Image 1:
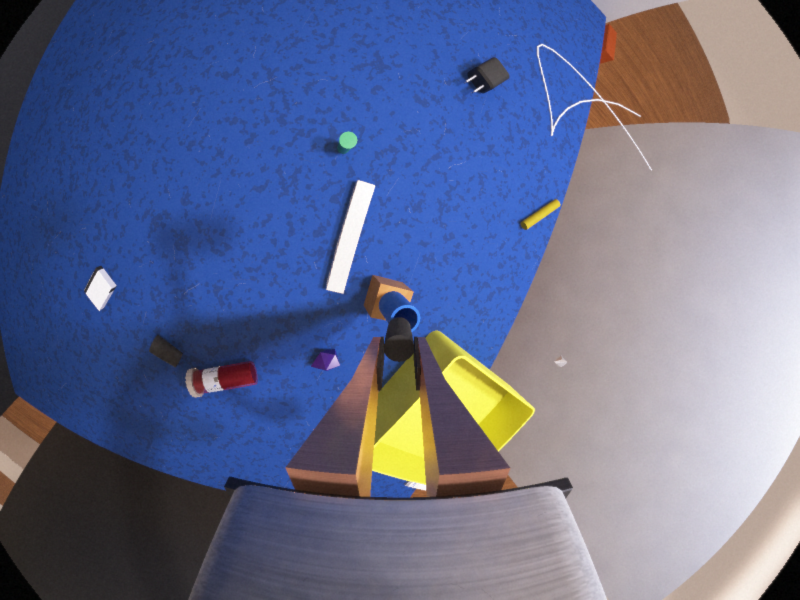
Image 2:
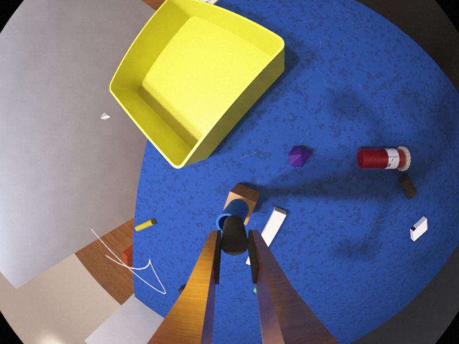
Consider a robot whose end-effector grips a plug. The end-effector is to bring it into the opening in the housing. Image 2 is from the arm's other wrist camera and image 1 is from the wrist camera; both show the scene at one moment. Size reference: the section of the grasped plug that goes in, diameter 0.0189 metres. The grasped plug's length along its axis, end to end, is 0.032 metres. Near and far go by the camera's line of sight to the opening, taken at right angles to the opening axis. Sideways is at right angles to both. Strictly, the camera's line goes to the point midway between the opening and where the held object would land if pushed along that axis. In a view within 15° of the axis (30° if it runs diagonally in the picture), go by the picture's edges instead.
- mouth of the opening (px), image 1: [405, 320]
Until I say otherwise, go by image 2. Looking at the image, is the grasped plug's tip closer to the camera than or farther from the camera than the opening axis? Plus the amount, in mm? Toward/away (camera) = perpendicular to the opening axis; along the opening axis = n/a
closer, 6.5 mm
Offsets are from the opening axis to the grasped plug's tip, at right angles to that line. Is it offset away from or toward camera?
Toward
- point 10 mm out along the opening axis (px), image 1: [409, 325]
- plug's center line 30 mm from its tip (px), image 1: [398, 347]
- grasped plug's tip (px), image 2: [233, 223]
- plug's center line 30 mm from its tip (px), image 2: [234, 243]
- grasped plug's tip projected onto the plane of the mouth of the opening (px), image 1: [398, 326]
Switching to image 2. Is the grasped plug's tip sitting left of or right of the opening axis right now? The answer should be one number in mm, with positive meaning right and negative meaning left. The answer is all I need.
+3.4
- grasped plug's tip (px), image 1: [399, 327]
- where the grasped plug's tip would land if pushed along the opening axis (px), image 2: [234, 221]
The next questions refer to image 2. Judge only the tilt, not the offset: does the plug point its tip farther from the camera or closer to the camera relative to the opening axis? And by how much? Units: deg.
farther, 8°
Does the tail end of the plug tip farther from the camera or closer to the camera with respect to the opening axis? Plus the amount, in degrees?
closer, 8°
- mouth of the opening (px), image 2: [228, 225]
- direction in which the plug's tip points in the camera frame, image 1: [0.00, -0.34, 0.94]
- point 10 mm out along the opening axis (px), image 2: [224, 230]
